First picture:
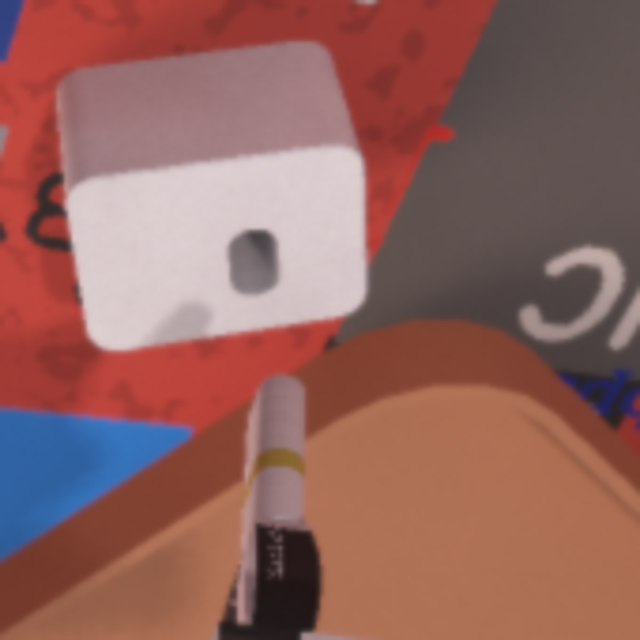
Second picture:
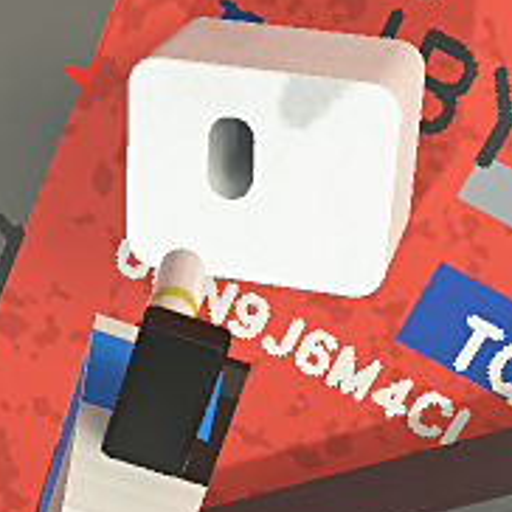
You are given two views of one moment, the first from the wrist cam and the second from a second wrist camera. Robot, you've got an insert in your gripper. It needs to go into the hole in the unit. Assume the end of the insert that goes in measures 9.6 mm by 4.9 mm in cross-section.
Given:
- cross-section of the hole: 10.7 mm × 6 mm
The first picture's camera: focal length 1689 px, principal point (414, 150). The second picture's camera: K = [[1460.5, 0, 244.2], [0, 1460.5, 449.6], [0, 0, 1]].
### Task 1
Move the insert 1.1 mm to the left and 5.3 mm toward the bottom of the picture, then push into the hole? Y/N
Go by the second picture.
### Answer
No. That move goes the wrong way. Swing the insert's tail end 10° to the left, pivoting on its tip. Twist it 16° anticlockwise, as seen from its tail end. Shift the insert 1.1 mm to the left and 5.3 mm toward the top of the picture. Then guide it straight in.
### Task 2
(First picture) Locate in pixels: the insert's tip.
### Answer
(276, 405)
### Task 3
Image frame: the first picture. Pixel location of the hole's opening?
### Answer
(254, 262)
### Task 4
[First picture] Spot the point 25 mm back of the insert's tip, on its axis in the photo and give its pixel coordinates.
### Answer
(269, 606)
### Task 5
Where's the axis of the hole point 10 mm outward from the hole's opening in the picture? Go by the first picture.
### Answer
(267, 322)
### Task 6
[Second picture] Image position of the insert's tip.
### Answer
(176, 285)
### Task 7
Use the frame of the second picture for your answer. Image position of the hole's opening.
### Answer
(230, 158)
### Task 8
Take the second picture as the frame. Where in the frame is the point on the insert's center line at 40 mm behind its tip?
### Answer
(126, 484)
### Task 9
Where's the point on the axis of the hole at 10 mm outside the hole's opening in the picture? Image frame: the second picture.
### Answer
(209, 185)
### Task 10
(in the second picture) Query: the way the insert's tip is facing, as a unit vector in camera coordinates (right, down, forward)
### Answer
[0.07, -0.52, 0.85]
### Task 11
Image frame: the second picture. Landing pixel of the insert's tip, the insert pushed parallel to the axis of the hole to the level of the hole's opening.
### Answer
(239, 200)
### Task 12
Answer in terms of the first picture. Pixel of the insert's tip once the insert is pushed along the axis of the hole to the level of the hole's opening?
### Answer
(239, 231)
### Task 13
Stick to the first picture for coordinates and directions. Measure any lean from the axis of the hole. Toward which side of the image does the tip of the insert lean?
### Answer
Right
